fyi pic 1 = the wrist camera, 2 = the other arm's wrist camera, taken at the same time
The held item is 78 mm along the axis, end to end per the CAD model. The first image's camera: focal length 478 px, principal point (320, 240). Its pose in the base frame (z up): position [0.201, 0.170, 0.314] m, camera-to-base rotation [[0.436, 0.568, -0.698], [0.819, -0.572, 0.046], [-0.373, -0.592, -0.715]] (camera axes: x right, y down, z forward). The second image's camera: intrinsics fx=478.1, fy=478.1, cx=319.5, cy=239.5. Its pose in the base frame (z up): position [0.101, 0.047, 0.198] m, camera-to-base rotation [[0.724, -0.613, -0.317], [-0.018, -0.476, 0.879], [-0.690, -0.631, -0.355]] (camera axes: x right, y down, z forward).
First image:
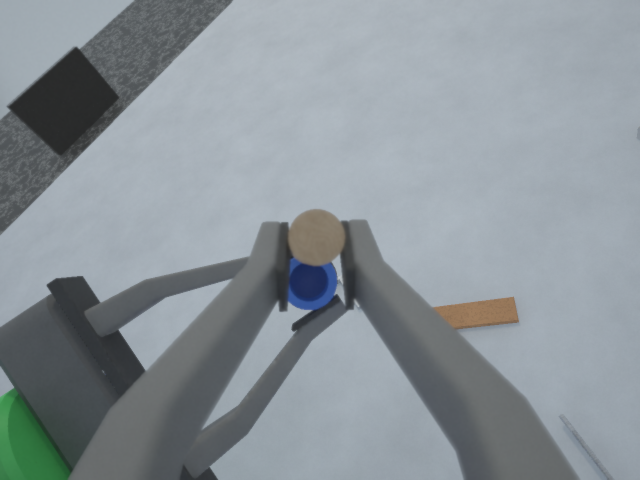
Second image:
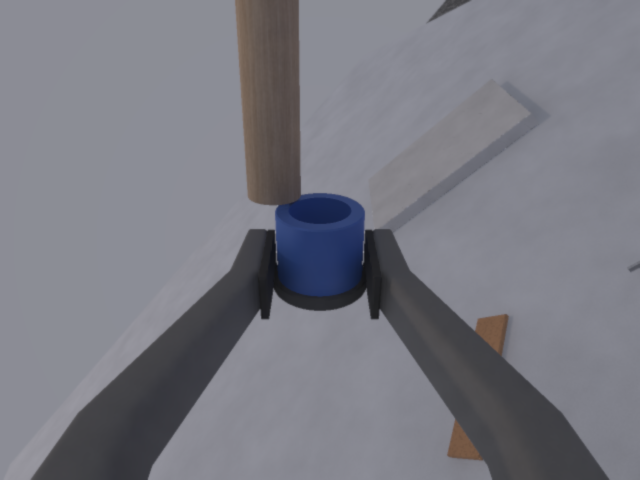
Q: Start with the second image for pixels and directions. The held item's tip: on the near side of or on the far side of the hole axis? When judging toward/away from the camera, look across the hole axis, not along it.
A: far side
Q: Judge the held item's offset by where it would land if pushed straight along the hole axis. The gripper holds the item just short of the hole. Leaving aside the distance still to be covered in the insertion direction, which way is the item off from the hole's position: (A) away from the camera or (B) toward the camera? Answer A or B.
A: A
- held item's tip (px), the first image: (307, 246)
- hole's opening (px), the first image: (308, 281)
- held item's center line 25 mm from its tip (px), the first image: (309, 244)
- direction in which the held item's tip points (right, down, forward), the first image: [-0.06, 0.04, 1.00]
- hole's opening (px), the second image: (319, 210)
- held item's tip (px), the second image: (274, 195)
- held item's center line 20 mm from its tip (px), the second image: (271, 125)
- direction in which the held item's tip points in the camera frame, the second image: [-0.01, 0.89, 0.45]
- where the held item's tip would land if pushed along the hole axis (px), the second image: (274, 197)
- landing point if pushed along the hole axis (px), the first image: (307, 246)
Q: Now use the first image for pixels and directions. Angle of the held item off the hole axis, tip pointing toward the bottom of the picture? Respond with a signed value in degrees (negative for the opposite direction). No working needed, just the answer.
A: 0
